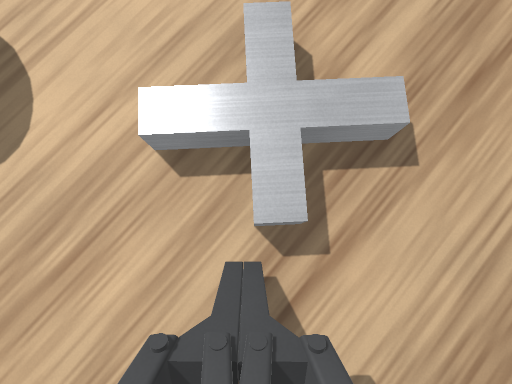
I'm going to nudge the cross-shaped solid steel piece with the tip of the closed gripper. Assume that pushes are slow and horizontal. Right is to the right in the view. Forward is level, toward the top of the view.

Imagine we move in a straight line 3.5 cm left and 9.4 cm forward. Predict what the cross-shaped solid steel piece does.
It slides, and turns clockwise by about 40° (seen from above).
